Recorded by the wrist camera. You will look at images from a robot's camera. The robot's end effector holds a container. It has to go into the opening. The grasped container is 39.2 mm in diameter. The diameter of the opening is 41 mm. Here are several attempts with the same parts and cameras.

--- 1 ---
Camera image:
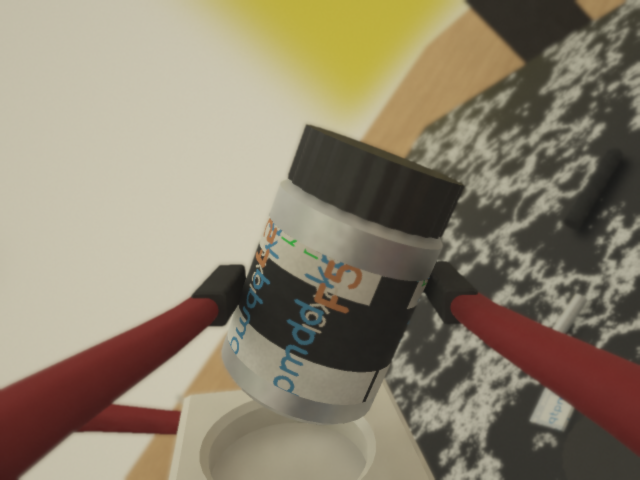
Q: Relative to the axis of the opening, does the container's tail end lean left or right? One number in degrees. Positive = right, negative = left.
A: +22

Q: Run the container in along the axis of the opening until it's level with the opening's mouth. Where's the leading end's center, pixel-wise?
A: (298, 442)

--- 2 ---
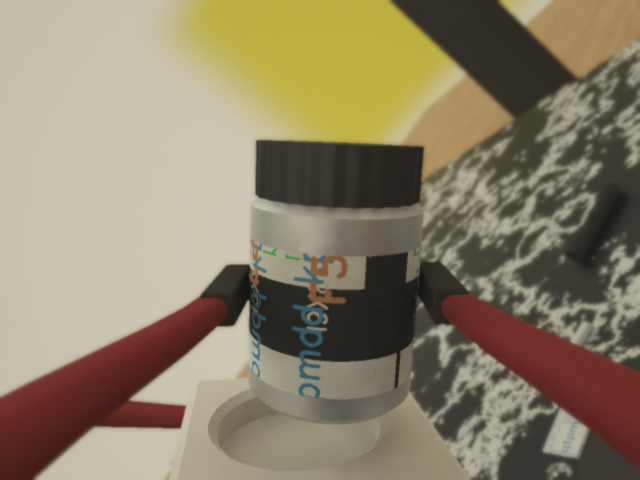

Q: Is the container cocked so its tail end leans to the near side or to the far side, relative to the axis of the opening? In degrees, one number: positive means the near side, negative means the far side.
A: +3

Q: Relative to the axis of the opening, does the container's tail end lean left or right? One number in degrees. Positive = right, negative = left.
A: +3

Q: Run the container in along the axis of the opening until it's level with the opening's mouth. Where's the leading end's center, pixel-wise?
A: (329, 421)

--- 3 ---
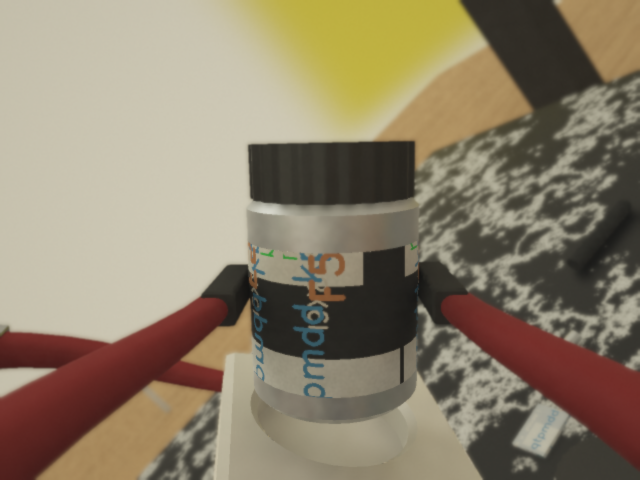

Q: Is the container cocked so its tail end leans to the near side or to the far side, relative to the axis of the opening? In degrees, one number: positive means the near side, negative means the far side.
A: -3

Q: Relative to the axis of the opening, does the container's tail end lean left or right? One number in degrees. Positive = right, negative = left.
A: -10

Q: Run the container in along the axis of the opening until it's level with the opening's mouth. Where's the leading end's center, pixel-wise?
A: (327, 429)

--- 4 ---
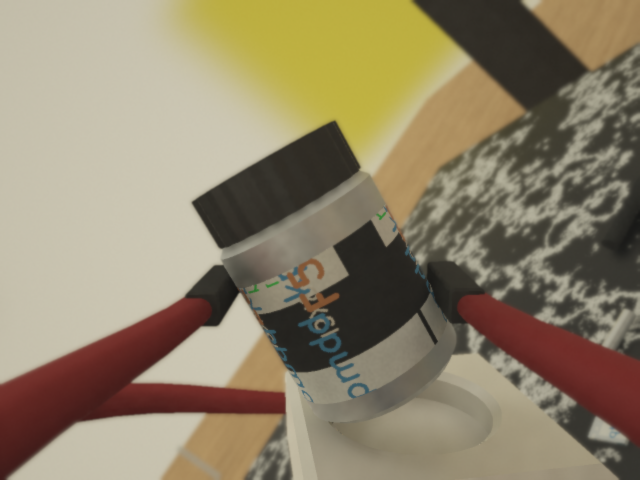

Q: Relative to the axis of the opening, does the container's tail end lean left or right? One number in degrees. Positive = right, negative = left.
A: -28

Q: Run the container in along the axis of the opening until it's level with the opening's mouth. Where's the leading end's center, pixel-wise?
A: (385, 412)
